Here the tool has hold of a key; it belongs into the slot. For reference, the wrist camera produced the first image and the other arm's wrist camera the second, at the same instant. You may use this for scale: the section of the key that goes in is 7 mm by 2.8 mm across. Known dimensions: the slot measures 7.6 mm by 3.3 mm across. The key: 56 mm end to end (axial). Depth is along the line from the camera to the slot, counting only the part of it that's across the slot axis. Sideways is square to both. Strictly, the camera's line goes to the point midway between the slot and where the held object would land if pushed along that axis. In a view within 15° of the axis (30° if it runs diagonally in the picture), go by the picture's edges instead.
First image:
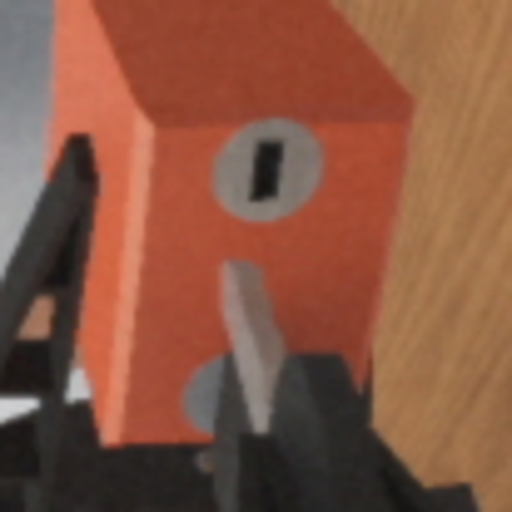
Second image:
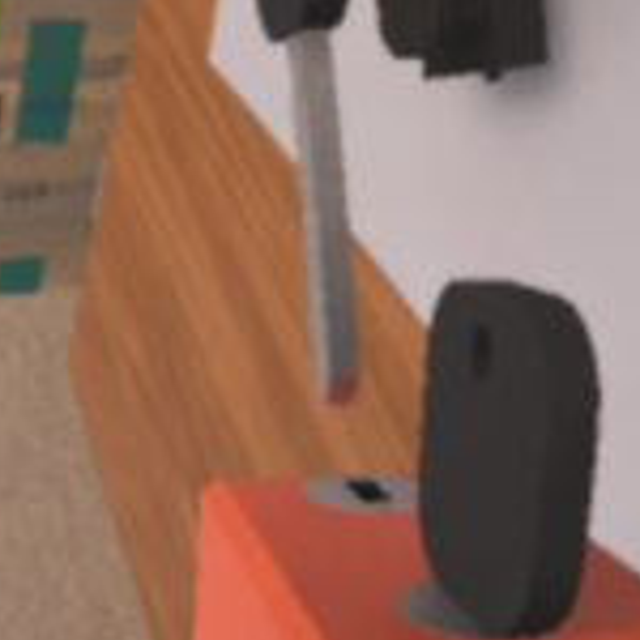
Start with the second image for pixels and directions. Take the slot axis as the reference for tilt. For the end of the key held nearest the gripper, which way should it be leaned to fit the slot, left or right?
right
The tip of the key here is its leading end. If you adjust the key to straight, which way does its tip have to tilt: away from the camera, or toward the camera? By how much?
Away from the camera, 2 degrees
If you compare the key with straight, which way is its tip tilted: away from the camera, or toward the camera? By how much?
Toward the camera, 2 degrees
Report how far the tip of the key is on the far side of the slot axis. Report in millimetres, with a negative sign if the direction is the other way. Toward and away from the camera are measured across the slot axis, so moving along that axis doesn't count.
-7.8
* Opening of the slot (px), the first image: [266, 170]
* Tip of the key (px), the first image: [234, 268]
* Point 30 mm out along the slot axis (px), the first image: [346, 311]
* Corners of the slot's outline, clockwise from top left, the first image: [256, 140], [284, 140], [276, 200], [248, 200]
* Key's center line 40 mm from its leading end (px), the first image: [300, 484]
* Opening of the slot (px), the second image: [368, 491]
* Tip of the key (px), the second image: [337, 403]
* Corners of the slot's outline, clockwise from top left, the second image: [341, 481], [373, 480], [396, 502], [362, 503]
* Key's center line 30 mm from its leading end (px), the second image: [308, 65]
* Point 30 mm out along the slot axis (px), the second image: [381, 179]
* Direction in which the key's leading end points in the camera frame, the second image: [0.10, 0.99, 0.07]
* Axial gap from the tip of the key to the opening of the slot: 10.3 mm
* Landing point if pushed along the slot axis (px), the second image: [331, 513]
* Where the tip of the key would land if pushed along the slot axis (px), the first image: [213, 222]
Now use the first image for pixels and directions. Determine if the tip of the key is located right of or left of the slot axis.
Left
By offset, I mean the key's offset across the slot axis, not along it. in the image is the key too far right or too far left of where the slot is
too far left
